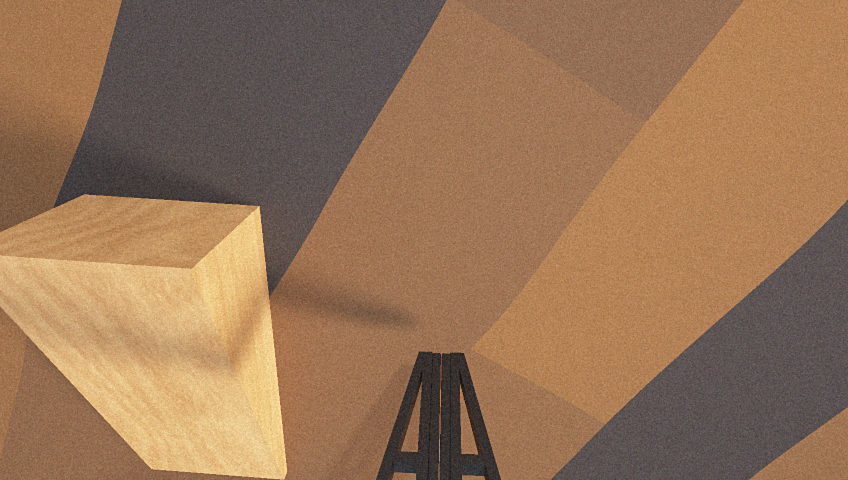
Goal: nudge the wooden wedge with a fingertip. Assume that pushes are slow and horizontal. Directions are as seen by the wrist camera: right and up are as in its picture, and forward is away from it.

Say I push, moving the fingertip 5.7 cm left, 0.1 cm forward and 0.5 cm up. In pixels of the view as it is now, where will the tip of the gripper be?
(218, 337)

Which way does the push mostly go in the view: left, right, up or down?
left

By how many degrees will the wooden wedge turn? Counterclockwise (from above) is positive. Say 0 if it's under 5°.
0

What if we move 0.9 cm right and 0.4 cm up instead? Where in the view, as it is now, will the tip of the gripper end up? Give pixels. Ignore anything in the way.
(475, 341)
